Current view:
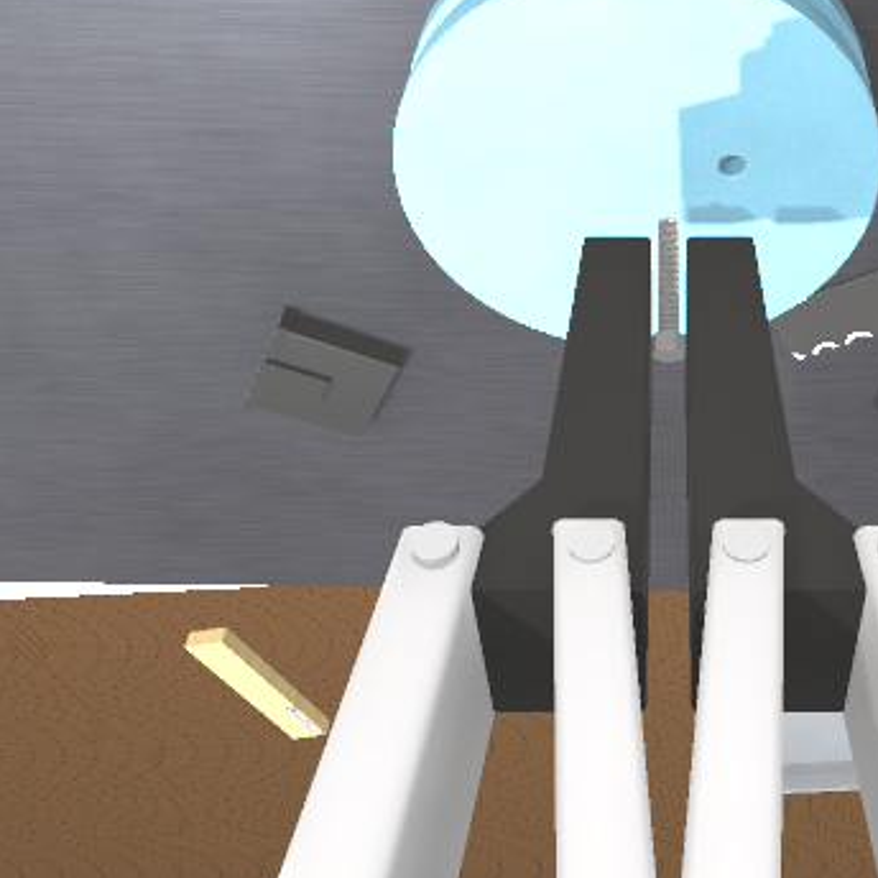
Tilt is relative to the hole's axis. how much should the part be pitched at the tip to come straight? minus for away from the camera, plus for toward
-18°
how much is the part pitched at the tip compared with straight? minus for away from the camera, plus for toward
+18°
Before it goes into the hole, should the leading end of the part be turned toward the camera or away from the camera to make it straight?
away
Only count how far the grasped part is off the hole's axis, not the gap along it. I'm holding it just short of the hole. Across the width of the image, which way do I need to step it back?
To the right.
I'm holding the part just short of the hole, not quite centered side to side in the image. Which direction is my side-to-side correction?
Rightward.
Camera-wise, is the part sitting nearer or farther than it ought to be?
nearer
